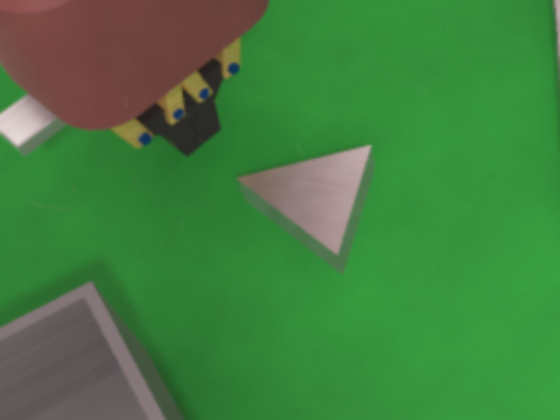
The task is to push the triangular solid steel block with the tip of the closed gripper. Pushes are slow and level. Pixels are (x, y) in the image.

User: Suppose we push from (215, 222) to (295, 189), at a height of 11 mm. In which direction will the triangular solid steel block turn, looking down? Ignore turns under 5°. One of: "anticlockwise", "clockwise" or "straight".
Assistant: clockwise
